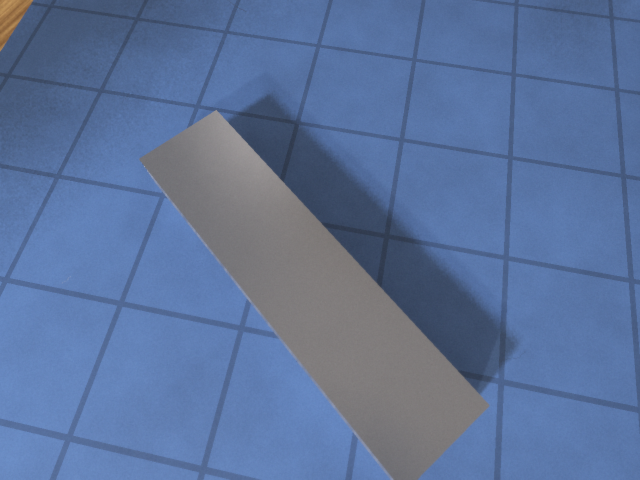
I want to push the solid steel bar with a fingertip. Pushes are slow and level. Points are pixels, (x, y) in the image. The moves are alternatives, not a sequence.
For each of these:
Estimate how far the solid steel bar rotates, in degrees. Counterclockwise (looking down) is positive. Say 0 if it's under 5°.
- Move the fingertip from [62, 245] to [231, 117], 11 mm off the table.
-25
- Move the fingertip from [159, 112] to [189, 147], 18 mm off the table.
0
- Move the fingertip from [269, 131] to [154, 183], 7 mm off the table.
28
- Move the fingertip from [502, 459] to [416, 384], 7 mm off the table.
0
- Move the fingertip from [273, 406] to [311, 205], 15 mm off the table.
13
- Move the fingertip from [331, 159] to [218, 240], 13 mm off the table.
30
